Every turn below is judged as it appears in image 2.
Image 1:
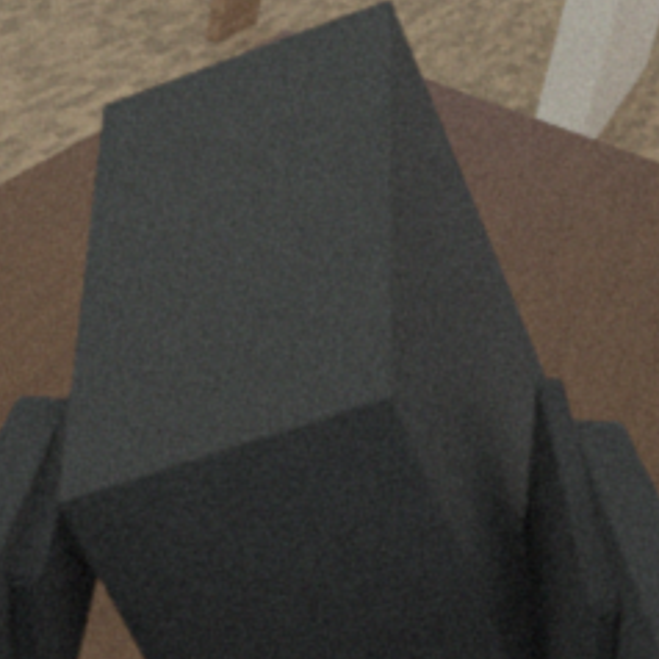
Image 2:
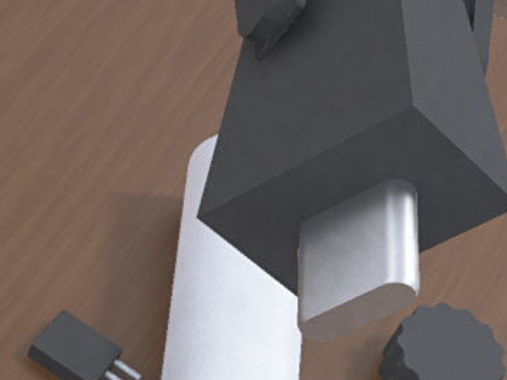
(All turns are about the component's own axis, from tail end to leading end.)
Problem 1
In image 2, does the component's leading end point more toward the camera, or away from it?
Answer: Toward
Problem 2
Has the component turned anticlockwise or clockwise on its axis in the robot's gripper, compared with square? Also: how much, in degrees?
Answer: Clockwise, 24 degrees
